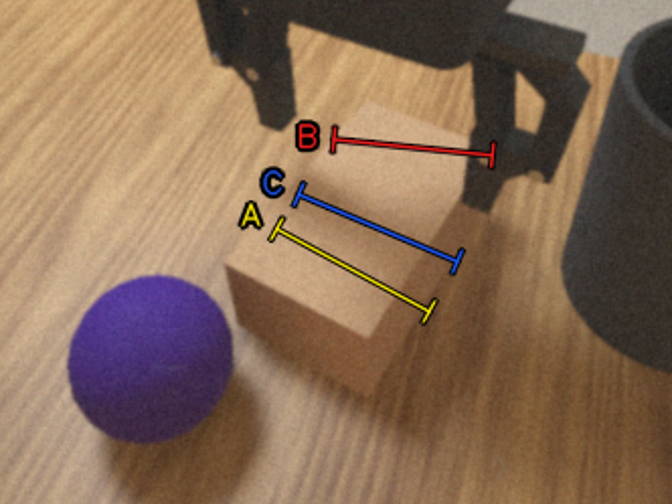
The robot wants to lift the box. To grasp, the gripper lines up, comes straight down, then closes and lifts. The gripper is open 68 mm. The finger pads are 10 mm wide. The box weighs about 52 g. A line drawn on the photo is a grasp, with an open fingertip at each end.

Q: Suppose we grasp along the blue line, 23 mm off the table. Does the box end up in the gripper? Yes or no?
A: Yes
